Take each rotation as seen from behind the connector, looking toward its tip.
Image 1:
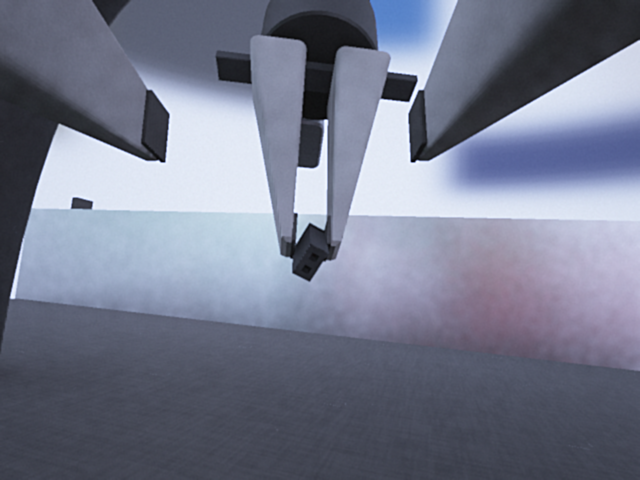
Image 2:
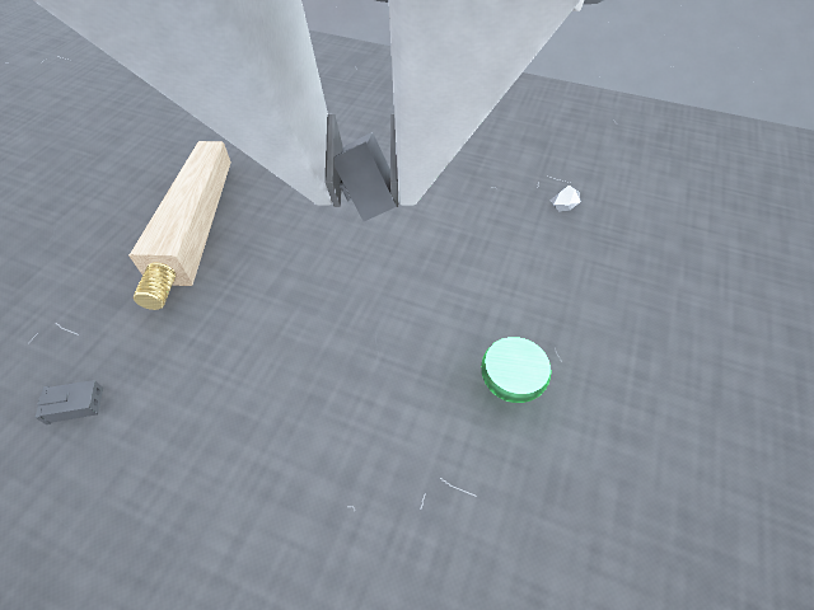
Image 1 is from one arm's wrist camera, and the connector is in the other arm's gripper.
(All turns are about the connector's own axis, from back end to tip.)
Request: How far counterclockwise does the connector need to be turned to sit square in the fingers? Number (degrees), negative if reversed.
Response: -25

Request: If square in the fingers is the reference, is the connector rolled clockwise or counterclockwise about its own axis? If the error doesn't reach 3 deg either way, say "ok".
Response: Counterclockwise
